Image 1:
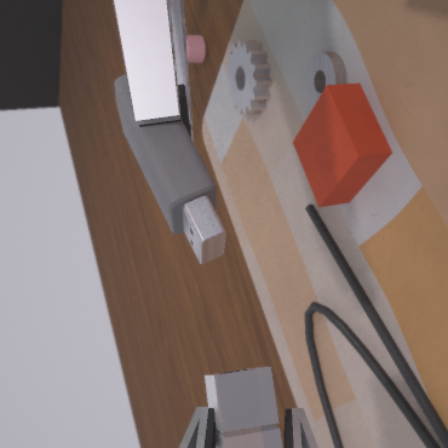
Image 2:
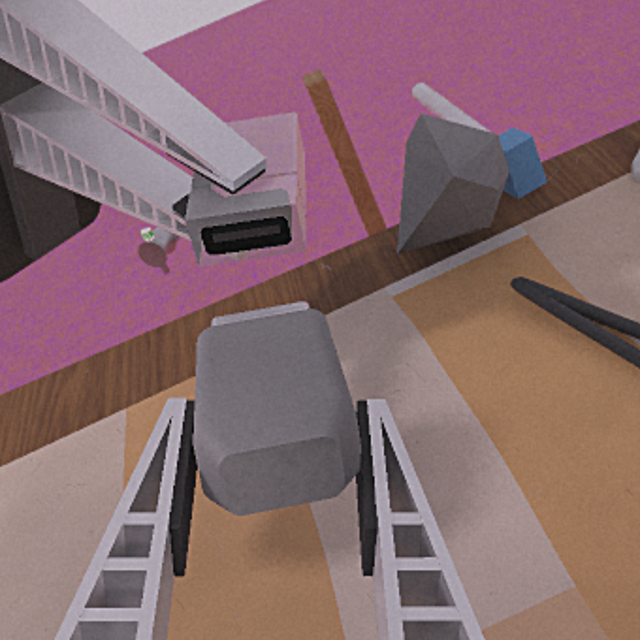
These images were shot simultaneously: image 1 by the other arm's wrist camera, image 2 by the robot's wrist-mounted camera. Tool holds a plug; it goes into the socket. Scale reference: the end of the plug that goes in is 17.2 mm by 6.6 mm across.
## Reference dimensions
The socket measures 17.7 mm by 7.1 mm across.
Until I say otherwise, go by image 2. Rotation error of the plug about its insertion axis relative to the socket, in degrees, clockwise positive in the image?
+2
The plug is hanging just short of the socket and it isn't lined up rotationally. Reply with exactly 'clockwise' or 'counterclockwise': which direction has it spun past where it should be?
clockwise
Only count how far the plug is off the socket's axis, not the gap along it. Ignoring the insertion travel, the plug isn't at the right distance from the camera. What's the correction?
Move it farther from the camera.
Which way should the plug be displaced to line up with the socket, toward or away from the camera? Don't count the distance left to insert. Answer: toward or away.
away
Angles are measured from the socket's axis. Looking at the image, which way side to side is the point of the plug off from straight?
Left
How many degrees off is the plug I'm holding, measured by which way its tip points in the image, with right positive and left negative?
-4°
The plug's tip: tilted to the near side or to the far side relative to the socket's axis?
Far side
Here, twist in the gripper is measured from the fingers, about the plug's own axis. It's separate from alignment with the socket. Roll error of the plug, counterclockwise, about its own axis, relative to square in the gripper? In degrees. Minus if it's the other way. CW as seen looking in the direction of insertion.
9
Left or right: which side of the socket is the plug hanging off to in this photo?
right
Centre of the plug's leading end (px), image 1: (212, 249)
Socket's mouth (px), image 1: (235, 371)
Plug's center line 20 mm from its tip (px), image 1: (177, 179)
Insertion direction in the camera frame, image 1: [0.15, 0.97, -0.19]
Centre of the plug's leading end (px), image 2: (262, 326)
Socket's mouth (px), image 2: (246, 236)
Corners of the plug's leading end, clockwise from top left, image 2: (210, 317), (308, 299), (313, 334), (216, 352)
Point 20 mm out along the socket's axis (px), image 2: (240, 300)
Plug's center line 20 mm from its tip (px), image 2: (269, 377)
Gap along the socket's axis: 28.9 mm
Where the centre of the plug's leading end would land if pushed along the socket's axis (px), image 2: (267, 229)
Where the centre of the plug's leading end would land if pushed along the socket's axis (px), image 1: (229, 372)
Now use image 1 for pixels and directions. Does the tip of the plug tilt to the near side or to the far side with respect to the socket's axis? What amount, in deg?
6° to the near side
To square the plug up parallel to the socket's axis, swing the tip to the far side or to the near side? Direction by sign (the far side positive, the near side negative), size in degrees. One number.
6
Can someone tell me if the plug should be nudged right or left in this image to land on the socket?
It should be nudged right.
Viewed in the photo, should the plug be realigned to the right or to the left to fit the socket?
Right
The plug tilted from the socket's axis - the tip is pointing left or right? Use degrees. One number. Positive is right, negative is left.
18
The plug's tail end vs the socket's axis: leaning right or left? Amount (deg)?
18° left
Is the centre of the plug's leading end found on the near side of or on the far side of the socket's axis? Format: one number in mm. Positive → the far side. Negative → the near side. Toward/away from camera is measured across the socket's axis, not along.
4.3
